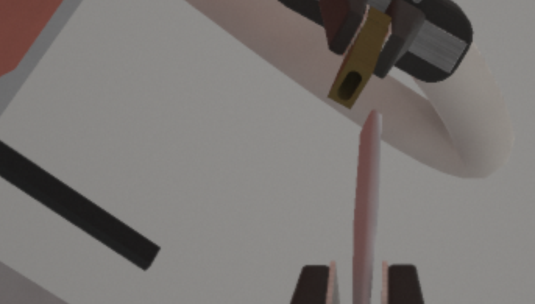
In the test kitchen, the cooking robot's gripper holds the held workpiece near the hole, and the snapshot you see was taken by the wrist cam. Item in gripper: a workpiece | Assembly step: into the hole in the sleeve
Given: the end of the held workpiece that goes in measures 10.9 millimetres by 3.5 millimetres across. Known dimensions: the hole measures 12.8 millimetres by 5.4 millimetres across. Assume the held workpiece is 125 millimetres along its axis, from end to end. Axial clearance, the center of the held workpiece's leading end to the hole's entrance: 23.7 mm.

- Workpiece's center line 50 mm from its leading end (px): [364, 237]
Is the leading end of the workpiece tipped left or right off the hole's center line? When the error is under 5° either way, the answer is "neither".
Left
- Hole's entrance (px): [349, 85]
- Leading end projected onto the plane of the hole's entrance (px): [382, 80]
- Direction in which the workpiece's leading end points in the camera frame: [0.01, -0.57, 0.82]
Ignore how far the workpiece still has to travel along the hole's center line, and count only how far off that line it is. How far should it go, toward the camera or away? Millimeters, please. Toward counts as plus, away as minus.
-6.6 mm
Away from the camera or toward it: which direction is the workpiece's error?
Toward the camera.
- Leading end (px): [370, 117]
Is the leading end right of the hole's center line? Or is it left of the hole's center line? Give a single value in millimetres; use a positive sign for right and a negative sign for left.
10.0
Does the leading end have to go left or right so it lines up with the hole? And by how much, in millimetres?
Left, 10.0 mm
